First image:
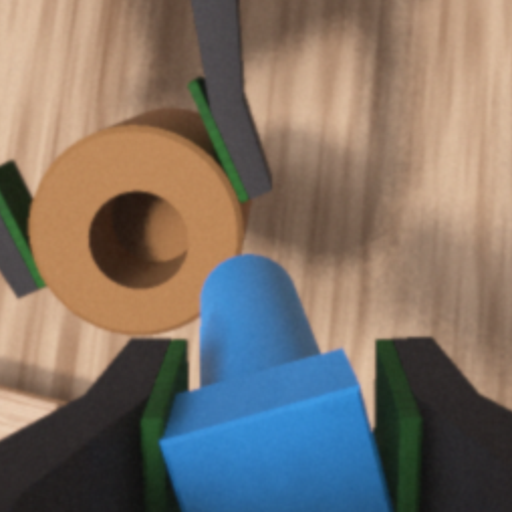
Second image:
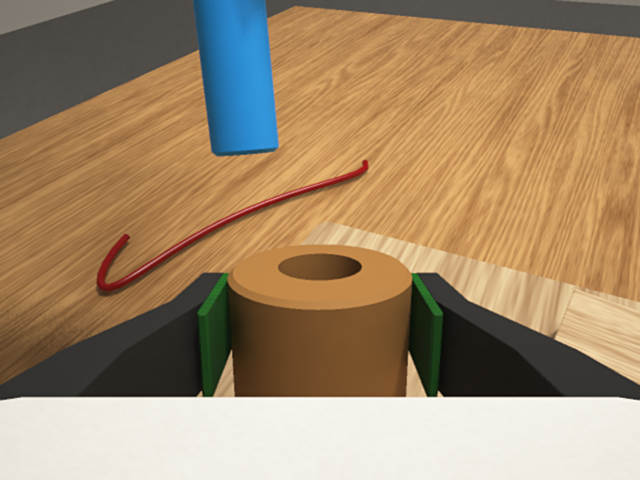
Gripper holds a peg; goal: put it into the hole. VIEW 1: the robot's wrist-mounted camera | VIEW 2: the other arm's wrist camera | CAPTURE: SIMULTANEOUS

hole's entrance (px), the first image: [138, 240]
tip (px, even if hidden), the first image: [248, 300]
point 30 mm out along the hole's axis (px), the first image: [114, 271]
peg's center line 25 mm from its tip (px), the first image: [256, 340]
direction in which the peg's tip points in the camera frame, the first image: [-0.09, -0.22, 0.97]
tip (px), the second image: [246, 153]
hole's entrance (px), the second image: [319, 265]
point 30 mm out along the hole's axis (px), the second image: [319, 145]
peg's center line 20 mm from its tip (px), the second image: [237, 75]
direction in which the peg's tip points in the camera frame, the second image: [0.07, 0.97, 0.22]
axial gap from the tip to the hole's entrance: 26.9 mm
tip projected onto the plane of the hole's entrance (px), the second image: [250, 249]
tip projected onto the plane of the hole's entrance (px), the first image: [252, 269]
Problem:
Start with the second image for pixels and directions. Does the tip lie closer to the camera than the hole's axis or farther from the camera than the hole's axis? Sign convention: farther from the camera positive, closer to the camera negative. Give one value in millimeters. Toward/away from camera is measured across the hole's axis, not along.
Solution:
16.8
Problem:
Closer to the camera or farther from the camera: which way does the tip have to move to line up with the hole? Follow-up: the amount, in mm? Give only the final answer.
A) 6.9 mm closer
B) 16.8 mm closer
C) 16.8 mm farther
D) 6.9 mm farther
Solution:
B
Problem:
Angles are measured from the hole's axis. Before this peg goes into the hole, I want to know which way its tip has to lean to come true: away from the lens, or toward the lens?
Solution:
Away from the lens
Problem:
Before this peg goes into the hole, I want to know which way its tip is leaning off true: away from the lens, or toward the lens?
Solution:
Toward the lens
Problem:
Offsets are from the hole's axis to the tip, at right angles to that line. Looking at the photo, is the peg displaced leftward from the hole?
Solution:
Yes
